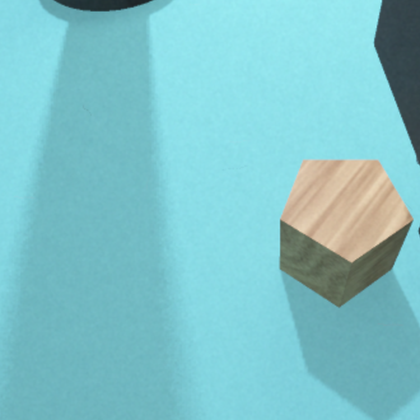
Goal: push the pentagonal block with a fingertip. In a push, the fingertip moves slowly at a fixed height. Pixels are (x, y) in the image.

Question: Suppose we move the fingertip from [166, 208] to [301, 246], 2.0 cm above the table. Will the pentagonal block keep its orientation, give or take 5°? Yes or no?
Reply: No
